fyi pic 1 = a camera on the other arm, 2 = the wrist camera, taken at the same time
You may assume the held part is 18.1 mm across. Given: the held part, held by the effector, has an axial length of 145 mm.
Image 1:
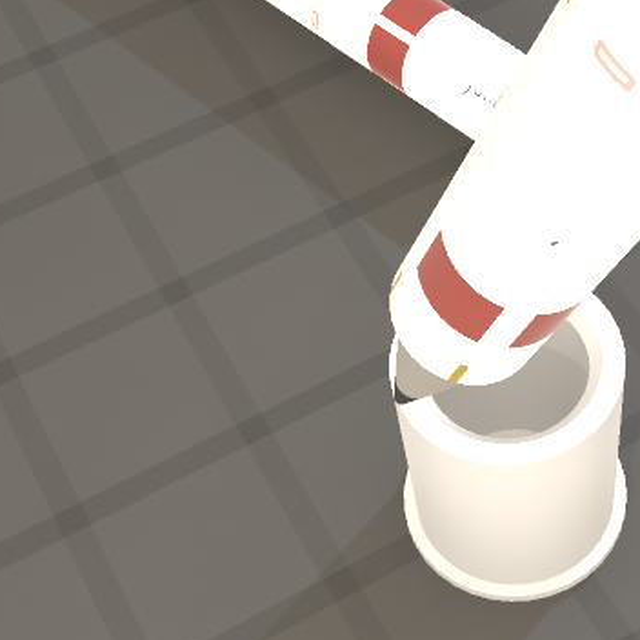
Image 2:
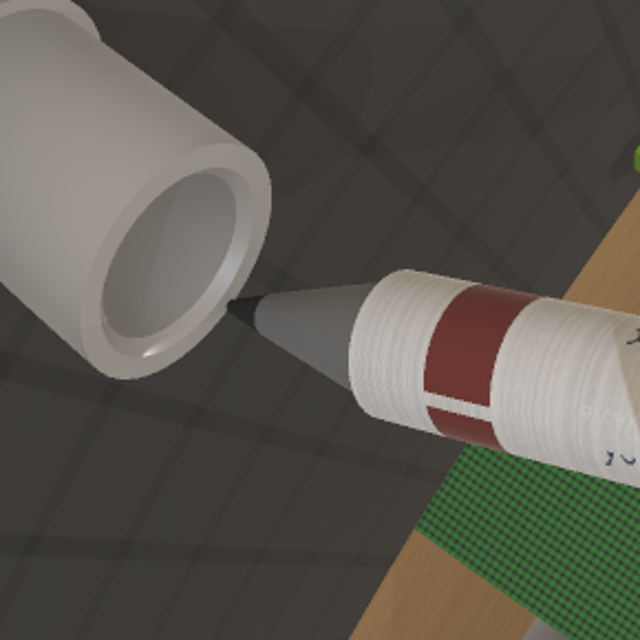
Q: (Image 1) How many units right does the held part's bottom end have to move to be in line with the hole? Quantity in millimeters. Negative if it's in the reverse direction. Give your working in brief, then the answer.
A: Leading end at x=400, y=398, hole at x=507, y=360
Gap along the axis ≈ 0.5 mm
Pushed straight in, it lands at x=401, y=400
Its miss has a component of 110.2 px left
Scale that way ≈ 7.39 px/mm
Offset = 110.2 / 7.39 = 14.9 mm
=> 14.9
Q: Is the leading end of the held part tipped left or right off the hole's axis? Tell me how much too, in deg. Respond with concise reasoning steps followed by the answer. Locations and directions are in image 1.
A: Leading end at x=400, y=398
50 mm back along its center line: x=526, y=230
If it were straight, that would be at x=351, y=149
The difference has a component of 163.7 px right
At about 9.84 px/mm, that's 163.7 / 9.84 = 16.6 mm
Its rear end leans asin(16.6 / 50) = 19° that way, so its leading end points left
=> Left, 19°
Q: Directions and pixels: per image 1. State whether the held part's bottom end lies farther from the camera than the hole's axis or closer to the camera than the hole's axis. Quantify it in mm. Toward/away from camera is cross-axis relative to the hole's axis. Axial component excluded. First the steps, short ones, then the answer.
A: Image 1: leading end at x=400, y=398, hole at x=507, y=360
Image 2: leading end at x=231, y=306, hole at x=179, y=263
Let g be the gap along the axis, d the offset away from image 1's camera, and s the offset to the right in image 1
s ≈ -14.9 mm
In image 1 it looks -4.2 mm out along the axis: 0.53 g + 0.85 d + 0.06 s = -4.2
In image 2 it looks 9.2 mm out along the axis: 0.83 g - 0.16 d - 0.54 s = 9.2
Solving: g = 0.6 mm, d = -4.2 mm
=> Closer, 4.2 mm
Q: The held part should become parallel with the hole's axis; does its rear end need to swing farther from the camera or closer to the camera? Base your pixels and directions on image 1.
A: Farther
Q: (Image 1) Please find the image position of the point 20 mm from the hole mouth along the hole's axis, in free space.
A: x=502, y=274
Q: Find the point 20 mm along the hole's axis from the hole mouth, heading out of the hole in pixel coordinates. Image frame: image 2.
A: x=289, y=349
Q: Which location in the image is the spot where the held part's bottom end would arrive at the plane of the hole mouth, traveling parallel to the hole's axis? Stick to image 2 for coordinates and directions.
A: x=228, y=304
